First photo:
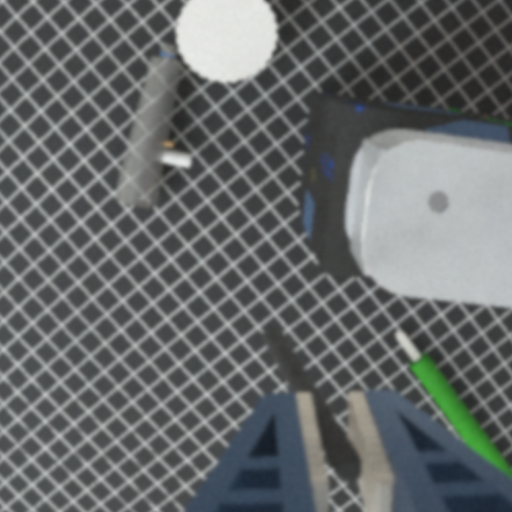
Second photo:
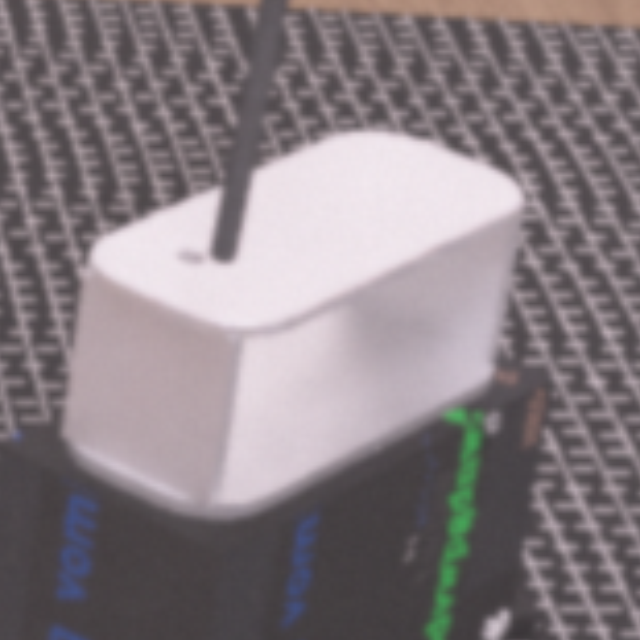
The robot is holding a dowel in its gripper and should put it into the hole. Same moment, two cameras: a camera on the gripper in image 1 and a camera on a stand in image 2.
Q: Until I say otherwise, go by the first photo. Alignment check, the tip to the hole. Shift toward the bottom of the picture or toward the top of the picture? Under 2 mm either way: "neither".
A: Up

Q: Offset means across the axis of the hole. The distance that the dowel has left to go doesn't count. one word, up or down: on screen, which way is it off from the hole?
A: down

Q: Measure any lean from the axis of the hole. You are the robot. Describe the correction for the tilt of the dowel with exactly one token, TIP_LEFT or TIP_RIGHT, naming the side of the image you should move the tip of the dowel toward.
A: TIP_RIGHT

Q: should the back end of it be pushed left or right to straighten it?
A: left
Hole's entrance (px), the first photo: (438, 201)
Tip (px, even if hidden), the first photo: (271, 333)
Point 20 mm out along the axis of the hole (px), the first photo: (459, 216)
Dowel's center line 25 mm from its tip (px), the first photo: (294, 372)
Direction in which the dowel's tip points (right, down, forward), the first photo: [-0.17, -0.33, 0.93]
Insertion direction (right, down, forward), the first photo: [-0.03, -0.34, 0.94]
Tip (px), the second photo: (221, 261)
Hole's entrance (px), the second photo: (190, 257)
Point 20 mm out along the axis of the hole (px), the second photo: (207, 141)
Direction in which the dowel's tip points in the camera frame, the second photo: [-0.13, 0.95, 0.30]
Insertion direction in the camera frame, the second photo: [-0.05, 0.91, 0.40]
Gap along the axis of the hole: 0.021 m
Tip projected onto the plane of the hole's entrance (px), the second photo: (202, 387)
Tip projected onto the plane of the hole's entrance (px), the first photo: (269, 306)

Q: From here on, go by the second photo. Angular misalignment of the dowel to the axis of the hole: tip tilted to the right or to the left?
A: Left

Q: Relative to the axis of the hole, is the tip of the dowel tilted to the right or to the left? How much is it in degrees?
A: 3° left

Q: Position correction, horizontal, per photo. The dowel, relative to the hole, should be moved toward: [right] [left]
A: Left
